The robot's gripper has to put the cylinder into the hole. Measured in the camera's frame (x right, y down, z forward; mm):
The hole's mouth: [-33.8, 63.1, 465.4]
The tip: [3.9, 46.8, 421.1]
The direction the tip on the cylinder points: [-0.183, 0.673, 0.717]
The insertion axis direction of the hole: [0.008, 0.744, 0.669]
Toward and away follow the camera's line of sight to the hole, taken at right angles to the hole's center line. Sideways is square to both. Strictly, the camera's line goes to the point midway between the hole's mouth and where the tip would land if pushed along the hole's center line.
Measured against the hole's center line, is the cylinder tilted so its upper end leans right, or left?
right

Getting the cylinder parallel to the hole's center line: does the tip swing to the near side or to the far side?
near side

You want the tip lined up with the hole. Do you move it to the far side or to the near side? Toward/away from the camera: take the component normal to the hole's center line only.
far side

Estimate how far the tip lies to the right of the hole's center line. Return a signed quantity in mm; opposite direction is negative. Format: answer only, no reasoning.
37
